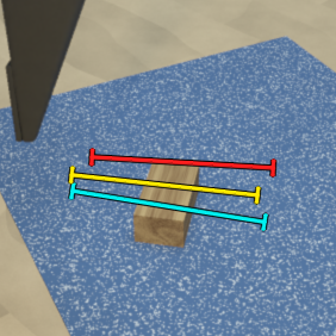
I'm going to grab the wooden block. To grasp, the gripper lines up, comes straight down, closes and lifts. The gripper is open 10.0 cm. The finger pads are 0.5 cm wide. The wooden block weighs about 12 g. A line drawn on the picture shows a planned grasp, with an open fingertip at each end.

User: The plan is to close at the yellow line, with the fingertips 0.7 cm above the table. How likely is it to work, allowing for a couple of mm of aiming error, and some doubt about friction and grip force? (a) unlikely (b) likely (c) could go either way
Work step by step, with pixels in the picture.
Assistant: Open fingertips: (71, 174) and (257, 195)
Way in: clear.
The fingers overlap it by 1.1 cm from their tips.
Width at the pads: 2.4 cm
Once gripped, the pads press on it about 5° from head-on.
Weight: about 12 g
Center of mass: (168, 201), 1.5 cm horizontally from the middle of where it's gripped
The pads can hold that.
Answer: b
